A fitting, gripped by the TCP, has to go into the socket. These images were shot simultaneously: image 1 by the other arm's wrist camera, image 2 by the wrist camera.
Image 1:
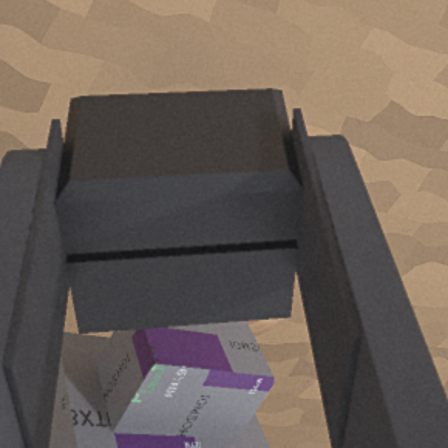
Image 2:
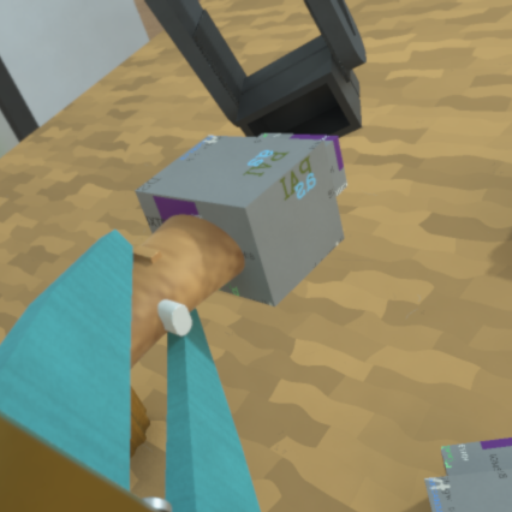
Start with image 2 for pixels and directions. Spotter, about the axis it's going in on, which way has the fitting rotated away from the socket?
Clockwise
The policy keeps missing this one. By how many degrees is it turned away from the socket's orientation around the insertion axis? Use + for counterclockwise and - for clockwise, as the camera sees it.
-13°
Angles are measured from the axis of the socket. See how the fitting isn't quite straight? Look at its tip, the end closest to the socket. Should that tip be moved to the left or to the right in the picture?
Left
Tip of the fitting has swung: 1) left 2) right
2
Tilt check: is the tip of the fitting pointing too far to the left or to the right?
right
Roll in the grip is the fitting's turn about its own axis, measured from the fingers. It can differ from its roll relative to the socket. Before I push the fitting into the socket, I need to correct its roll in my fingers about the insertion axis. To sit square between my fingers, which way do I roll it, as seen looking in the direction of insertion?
Counterclockwise
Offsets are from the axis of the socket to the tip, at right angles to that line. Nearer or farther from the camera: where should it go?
farther
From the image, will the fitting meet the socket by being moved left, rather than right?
Yes
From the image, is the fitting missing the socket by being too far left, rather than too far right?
No
